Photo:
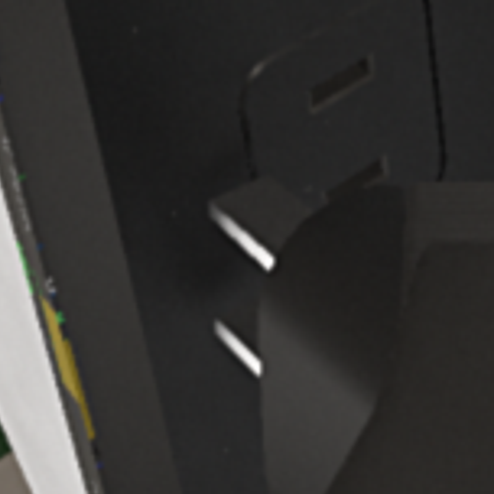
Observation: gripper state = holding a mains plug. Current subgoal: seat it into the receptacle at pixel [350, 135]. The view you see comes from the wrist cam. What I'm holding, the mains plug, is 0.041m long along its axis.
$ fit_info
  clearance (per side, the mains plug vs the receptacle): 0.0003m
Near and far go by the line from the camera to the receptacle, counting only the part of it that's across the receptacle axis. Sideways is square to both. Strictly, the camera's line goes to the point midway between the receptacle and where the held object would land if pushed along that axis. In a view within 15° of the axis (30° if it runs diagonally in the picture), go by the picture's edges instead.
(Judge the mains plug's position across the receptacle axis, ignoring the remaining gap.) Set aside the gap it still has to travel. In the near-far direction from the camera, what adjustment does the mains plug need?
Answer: Move it farther from the camera.
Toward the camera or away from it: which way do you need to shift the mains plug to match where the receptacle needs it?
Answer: Away
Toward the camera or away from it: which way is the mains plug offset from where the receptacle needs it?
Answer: Toward
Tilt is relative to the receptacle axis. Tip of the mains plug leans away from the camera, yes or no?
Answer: Yes
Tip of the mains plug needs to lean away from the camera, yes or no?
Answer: No
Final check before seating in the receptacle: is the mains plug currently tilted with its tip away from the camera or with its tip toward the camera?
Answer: It is tilted with its tip 3° away from the camera.
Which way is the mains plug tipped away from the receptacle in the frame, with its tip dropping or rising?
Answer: dropping
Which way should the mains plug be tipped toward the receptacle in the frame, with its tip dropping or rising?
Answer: rising
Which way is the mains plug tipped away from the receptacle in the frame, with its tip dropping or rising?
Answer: dropping
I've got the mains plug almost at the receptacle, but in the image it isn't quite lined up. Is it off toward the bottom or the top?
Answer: bottom
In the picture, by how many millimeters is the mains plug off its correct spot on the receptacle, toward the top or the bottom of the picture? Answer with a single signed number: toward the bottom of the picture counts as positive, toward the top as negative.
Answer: +14.5 mm
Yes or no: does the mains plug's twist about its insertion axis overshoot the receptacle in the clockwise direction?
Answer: Yes
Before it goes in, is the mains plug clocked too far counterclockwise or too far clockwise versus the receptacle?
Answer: clockwise
